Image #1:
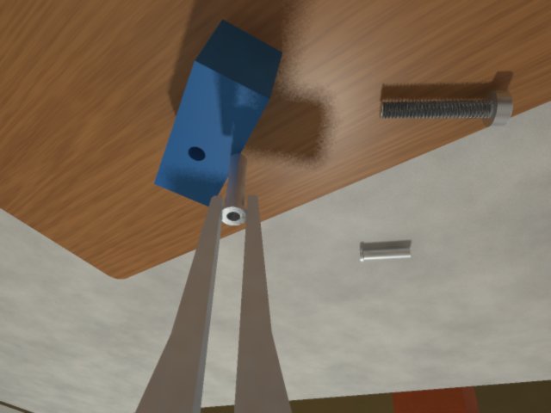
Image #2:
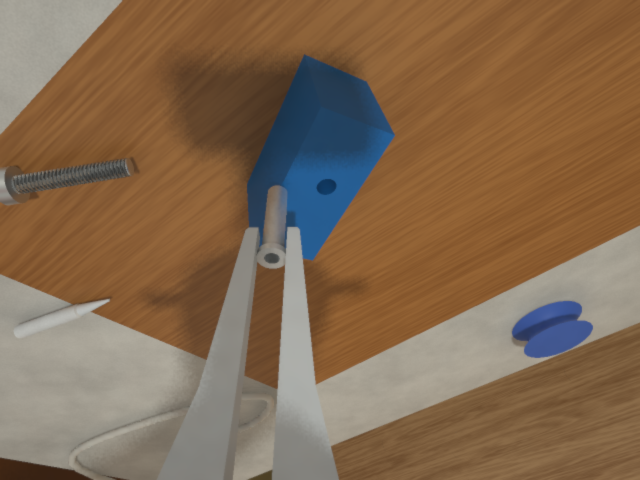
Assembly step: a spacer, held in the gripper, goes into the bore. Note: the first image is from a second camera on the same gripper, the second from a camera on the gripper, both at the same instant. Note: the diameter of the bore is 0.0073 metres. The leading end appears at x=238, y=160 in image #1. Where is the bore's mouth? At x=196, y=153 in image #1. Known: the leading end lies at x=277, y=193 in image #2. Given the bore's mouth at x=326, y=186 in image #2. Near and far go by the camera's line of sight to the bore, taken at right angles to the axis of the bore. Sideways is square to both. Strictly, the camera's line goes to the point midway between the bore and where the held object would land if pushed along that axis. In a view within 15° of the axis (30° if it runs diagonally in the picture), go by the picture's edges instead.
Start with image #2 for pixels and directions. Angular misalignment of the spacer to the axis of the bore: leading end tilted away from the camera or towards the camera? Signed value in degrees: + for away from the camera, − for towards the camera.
+1.1
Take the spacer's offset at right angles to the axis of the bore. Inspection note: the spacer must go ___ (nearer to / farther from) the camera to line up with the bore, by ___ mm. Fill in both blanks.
Farther from, 2.8 mm
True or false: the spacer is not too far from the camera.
True
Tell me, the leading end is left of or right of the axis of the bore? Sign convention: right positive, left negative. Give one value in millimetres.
-17.7
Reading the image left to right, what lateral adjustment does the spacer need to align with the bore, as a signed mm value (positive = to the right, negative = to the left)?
+17.7 mm
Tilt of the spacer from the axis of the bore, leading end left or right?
right
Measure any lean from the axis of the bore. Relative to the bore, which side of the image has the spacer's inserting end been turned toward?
Right
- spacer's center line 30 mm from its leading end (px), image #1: x=233, y=213
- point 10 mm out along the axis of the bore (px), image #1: x=189, y=169
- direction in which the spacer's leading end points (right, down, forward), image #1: [-0.02, -0.71, 0.70]
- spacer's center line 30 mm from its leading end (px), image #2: x=272, y=255
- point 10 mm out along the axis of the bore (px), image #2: x=331, y=204
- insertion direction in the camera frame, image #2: [-0.15, -0.70, 0.69]
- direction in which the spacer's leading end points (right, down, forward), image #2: [-0.02, -0.71, 0.70]
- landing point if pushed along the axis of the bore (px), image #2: x=277, y=190
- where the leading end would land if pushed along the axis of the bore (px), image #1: x=239, y=158
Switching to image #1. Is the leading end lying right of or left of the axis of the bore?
right
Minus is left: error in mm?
16.7 mm
